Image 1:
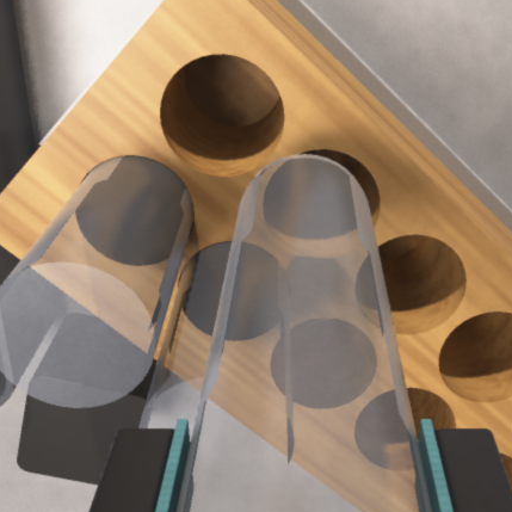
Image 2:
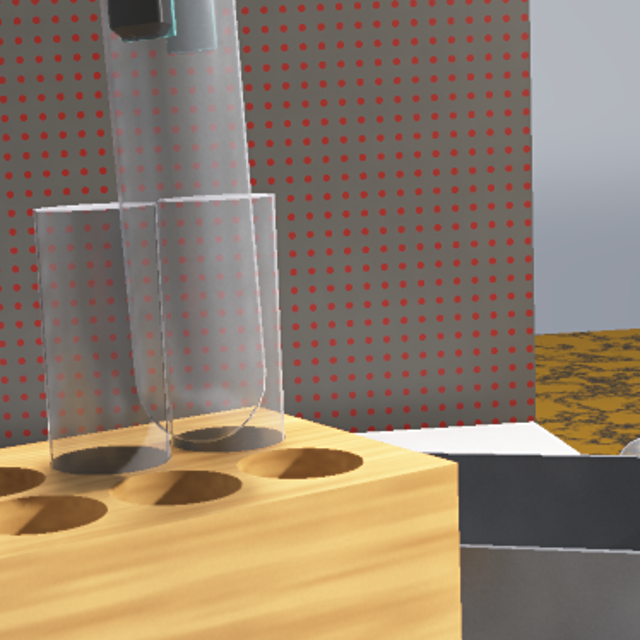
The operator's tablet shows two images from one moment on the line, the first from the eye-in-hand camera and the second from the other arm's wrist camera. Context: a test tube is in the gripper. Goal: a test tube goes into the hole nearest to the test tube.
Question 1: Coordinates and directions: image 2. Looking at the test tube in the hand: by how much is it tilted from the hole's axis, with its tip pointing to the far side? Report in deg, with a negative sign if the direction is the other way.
-3

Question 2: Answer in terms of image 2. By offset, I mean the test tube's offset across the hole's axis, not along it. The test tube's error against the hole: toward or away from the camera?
Away

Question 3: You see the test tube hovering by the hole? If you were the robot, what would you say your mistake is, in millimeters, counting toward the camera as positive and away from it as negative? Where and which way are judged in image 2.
-2.6 mm

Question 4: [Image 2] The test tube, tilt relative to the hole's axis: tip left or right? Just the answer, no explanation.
Right
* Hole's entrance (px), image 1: (321, 206)
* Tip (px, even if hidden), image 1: (304, 196)
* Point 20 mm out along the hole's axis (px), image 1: (326, 237)
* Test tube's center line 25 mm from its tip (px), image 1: (304, 243)
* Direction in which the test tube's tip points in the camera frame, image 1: [0.00, -0.44, 0.90]
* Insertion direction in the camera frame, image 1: [-0.03, -0.39, 0.92]
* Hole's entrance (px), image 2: (175, 487)
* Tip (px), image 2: (206, 440)
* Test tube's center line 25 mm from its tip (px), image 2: (196, 326)
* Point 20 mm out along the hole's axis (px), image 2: (170, 397)
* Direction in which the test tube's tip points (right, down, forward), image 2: [0.09, 0.99, 0.10]
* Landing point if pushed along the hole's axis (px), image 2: (208, 482)
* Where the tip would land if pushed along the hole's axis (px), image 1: (302, 183)

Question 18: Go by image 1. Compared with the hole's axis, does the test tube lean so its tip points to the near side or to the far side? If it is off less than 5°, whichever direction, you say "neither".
neither

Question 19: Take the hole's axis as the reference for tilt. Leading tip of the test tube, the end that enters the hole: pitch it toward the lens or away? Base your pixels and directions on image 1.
Away

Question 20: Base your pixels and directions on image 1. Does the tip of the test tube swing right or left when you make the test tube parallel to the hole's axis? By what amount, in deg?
Left, 2°

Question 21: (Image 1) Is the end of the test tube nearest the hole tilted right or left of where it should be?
right
